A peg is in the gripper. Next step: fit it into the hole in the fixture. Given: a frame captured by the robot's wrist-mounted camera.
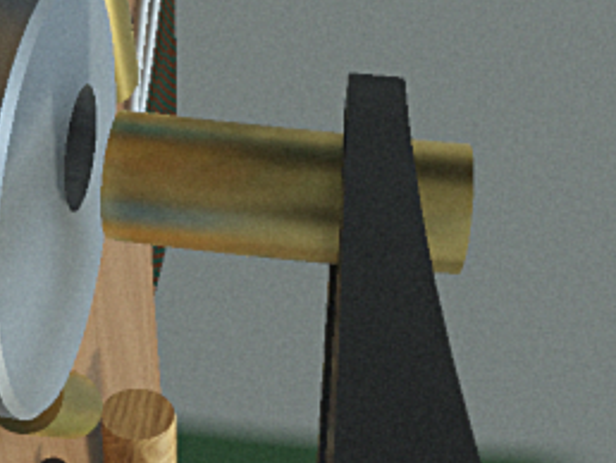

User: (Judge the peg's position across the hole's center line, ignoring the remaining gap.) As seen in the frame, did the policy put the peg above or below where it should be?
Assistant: Below

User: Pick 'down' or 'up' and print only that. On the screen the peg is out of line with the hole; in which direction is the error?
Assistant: down

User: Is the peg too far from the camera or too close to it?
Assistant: Too close to the camera, by 3.0 mm.

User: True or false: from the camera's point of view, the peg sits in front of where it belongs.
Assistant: True

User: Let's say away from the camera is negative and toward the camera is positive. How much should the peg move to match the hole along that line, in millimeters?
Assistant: -3.0 mm
